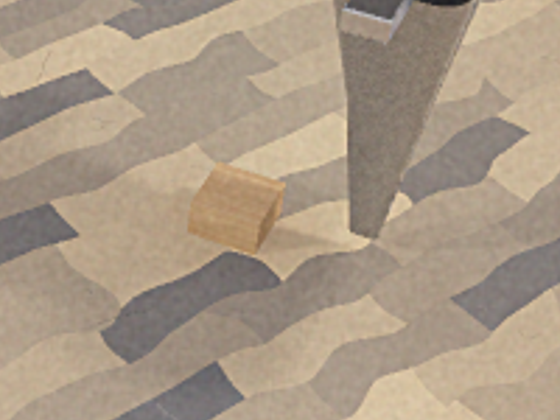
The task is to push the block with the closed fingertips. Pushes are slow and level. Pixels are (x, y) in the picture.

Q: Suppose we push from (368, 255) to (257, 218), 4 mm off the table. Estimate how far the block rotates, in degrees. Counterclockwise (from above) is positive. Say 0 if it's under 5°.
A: 0
